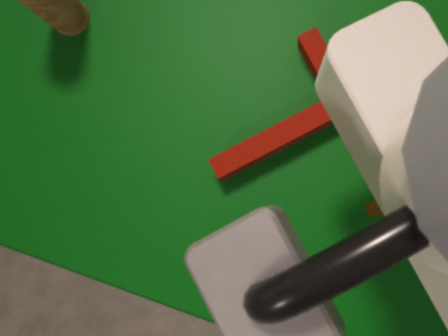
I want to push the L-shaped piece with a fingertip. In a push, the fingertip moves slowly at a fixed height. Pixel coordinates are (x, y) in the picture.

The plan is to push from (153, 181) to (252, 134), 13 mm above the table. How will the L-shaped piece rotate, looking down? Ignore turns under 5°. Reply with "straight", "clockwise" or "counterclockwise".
straight
